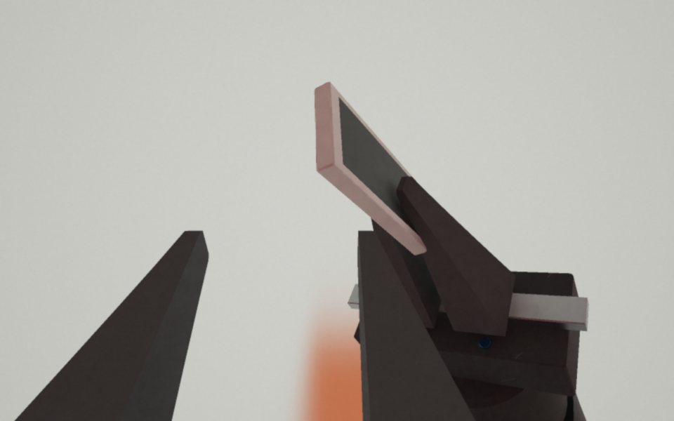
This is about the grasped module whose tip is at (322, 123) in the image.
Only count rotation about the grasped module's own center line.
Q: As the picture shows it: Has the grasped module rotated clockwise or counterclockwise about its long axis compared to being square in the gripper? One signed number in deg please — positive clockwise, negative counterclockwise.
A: -18
